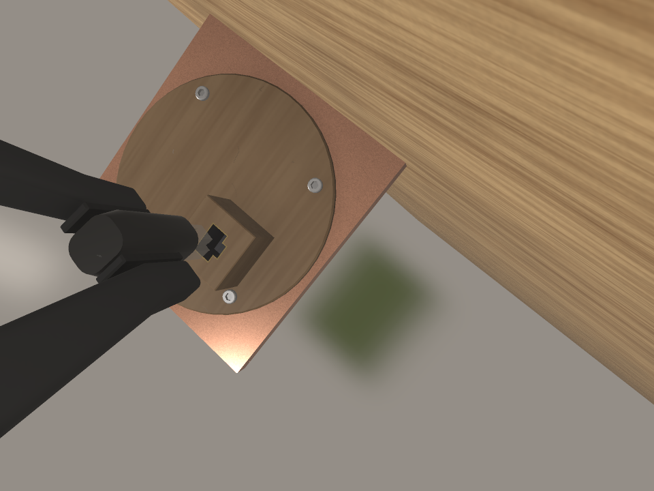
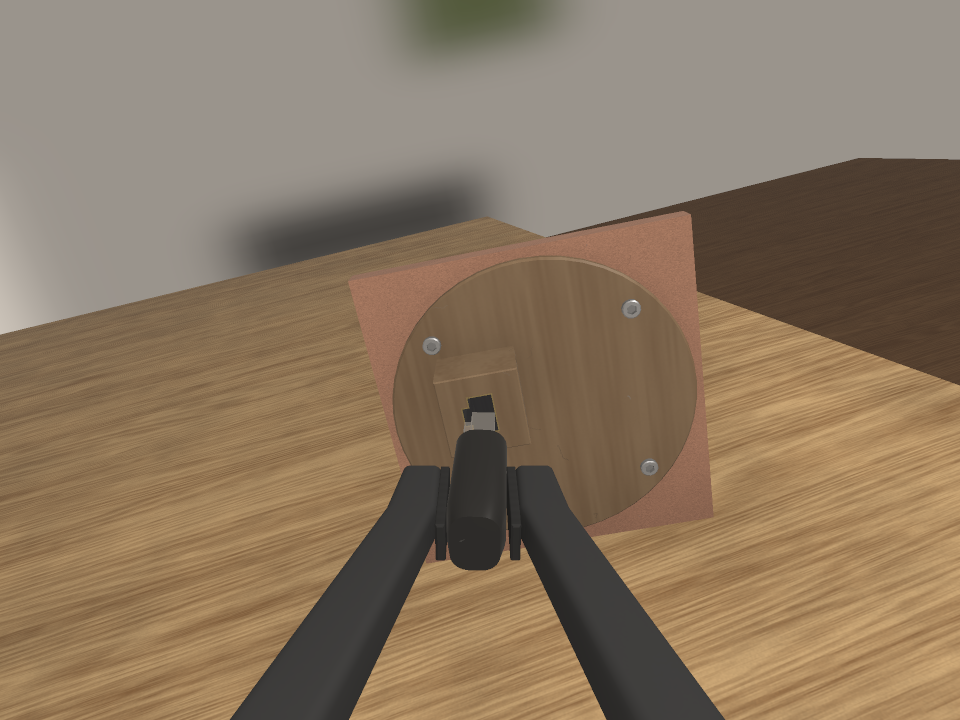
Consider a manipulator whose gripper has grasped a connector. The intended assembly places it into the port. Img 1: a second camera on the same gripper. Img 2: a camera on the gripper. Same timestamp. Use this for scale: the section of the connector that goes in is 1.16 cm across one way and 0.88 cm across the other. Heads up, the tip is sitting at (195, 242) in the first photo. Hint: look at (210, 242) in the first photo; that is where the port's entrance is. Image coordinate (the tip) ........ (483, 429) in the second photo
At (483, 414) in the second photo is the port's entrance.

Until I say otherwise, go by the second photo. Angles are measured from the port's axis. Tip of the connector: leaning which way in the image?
Right
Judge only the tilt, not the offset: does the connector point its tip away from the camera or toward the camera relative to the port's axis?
toward
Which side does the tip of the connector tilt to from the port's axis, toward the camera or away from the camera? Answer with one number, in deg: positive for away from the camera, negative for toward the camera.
-2.0
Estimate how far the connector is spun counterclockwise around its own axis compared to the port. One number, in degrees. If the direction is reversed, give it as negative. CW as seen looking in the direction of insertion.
-11.1
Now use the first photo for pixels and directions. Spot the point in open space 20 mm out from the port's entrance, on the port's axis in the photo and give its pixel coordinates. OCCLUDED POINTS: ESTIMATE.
(180, 242)
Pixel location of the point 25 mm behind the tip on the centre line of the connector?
(155, 243)
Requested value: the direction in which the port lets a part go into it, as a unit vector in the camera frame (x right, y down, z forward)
[0.24, 0.00, 0.97]
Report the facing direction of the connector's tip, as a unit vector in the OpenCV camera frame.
[0.19, -0.01, 0.98]
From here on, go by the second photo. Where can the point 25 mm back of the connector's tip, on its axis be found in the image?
(479, 478)
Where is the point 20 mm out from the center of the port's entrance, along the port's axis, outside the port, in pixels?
(483, 446)
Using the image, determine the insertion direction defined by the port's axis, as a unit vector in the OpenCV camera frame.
[0.00, -0.36, 0.93]
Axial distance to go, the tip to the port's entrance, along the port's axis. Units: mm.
10.2 mm
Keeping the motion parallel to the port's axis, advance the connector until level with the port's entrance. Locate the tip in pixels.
(483, 414)
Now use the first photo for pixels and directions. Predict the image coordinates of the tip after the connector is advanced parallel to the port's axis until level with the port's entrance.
(210, 242)
